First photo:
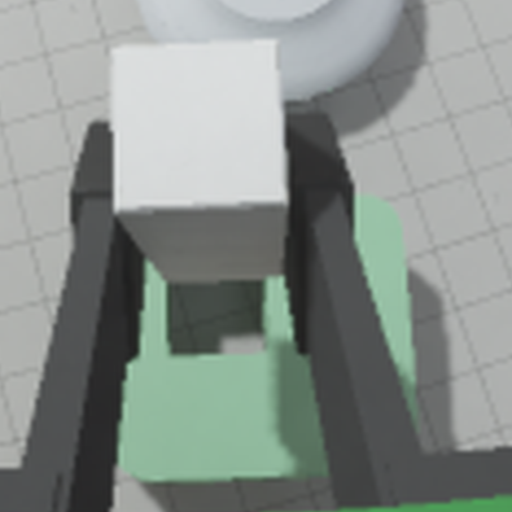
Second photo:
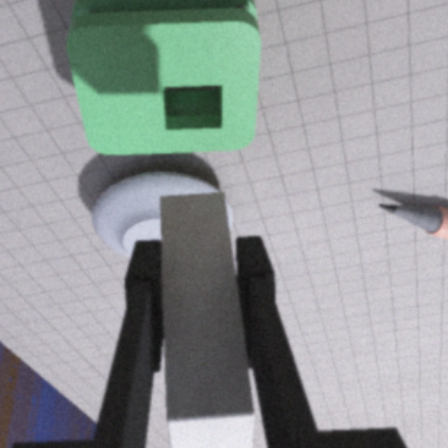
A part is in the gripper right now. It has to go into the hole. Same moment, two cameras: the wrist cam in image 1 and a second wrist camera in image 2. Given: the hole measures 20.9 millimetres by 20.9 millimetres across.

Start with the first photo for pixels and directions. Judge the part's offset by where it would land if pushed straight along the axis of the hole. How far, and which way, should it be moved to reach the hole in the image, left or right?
0.9 mm left
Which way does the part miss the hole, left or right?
right
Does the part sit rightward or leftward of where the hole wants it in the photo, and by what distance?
Rightward, 0.9 mm
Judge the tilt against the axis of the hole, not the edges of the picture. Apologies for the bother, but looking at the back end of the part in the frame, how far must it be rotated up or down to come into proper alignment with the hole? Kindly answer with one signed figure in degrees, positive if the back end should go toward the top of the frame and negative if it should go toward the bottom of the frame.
+5°
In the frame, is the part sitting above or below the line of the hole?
Above
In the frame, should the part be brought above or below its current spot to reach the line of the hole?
Below
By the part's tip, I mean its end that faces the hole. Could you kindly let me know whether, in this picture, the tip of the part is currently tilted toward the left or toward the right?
The tip is tilted toward the right.
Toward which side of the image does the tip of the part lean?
Right
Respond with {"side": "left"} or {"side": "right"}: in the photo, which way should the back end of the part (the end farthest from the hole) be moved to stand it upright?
{"side": "right"}
